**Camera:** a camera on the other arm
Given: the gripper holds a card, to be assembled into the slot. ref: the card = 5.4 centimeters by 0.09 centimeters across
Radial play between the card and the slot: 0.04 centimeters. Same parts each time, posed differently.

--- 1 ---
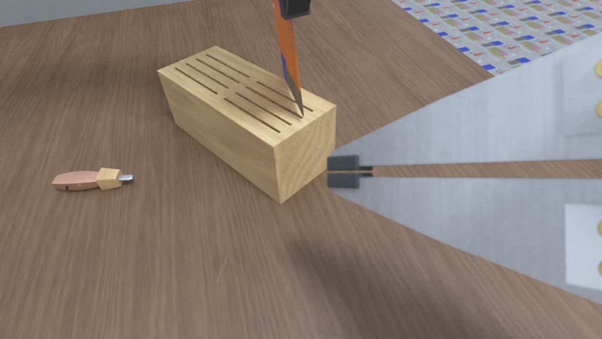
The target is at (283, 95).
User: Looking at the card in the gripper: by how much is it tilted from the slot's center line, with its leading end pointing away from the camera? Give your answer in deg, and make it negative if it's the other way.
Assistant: -5
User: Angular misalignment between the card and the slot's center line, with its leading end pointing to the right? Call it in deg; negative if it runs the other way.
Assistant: 4
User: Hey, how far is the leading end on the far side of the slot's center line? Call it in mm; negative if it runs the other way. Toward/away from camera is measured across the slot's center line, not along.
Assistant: -6.7
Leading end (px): (293, 95)
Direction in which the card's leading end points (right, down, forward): [0.11, 0.76, 0.64]

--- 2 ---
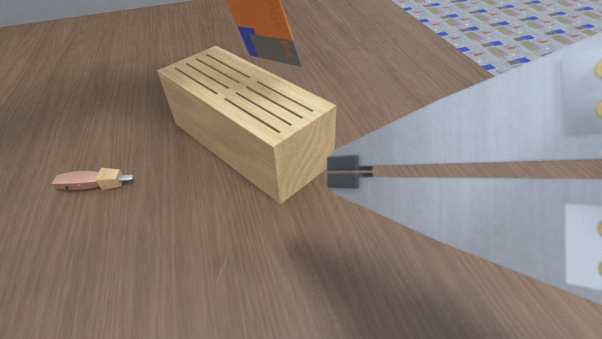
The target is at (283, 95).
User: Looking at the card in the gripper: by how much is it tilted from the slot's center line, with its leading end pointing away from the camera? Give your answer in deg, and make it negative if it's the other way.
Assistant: -4
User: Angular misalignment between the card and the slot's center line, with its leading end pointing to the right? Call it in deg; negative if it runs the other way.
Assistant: 15
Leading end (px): (274, 60)
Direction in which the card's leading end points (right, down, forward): [0.31, 0.71, 0.64]

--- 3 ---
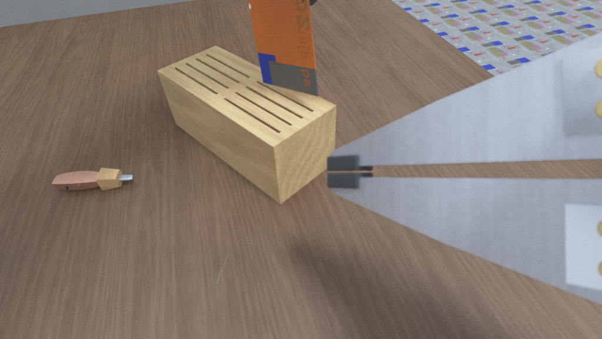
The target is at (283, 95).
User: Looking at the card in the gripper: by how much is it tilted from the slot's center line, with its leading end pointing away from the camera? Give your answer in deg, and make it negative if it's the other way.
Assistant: -13
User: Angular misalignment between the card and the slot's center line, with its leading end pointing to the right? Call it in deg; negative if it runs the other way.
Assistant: 4
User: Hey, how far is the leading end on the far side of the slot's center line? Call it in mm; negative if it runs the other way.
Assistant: -5.1
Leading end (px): (288, 89)
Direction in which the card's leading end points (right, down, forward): [0.12, 0.84, 0.52]
